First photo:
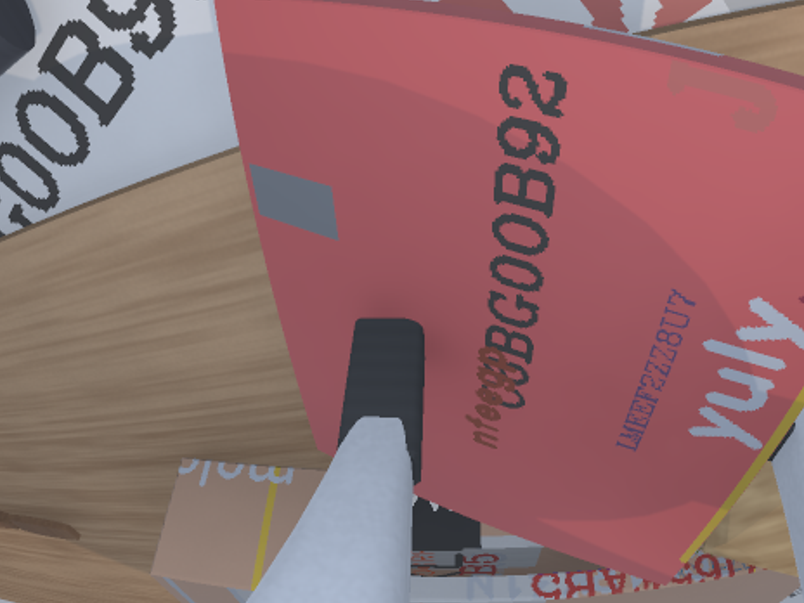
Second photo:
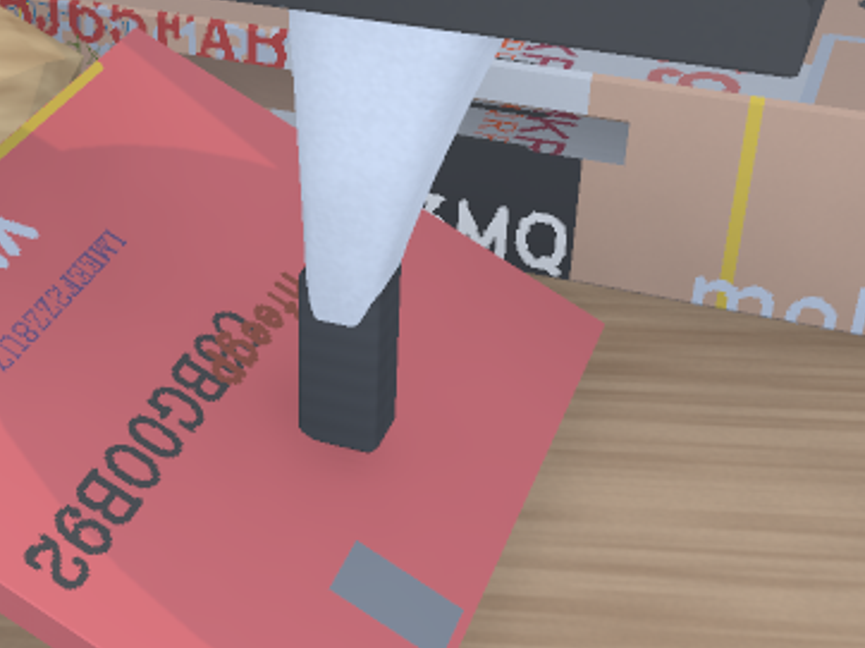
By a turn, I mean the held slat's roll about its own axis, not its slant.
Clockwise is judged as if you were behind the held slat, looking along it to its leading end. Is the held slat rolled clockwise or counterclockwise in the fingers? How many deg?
clockwise, 26°

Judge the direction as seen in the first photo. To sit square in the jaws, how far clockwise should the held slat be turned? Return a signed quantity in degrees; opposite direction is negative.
-26

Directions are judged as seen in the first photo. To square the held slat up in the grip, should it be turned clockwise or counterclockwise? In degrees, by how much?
counterclockwise, 26°
